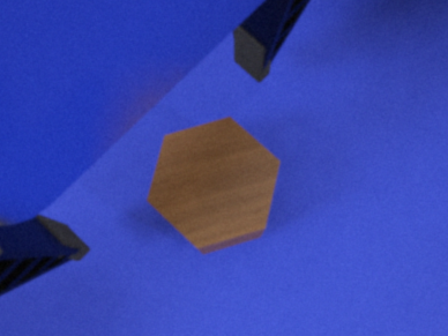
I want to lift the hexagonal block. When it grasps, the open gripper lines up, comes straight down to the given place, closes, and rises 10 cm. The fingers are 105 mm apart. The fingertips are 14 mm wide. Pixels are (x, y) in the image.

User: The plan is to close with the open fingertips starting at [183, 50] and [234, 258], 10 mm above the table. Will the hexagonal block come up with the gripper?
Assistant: Yes.
